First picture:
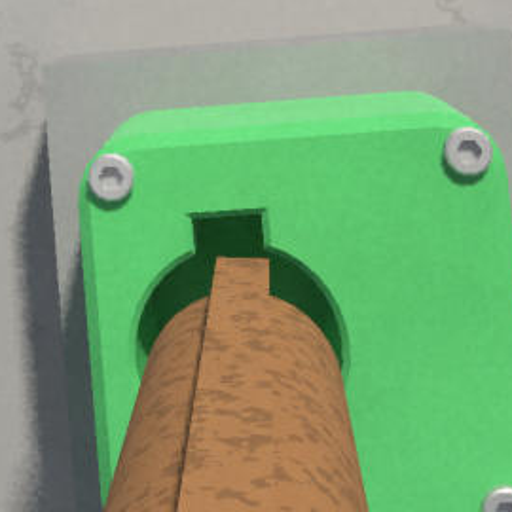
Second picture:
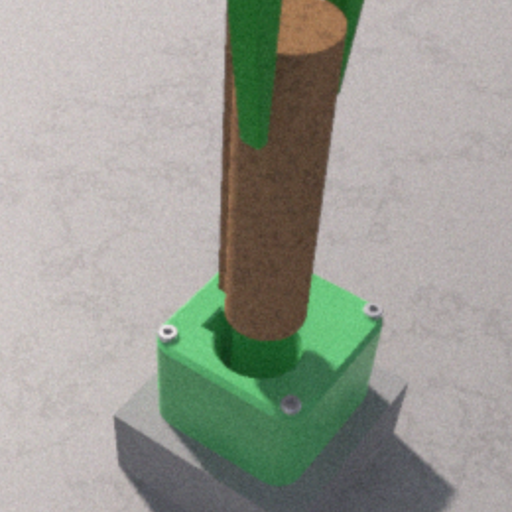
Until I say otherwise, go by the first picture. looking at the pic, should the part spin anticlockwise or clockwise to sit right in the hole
anticlockwise
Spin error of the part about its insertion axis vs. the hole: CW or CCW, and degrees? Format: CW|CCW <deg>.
CW 5
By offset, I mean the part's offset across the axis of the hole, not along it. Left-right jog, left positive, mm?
0.6 mm
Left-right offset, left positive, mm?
-0.6 mm
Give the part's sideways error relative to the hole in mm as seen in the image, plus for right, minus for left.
+0.6 mm
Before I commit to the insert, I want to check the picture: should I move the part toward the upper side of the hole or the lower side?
Move it toward the upper side in the picture.
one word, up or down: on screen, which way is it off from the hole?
down
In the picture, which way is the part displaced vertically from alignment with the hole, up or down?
Down
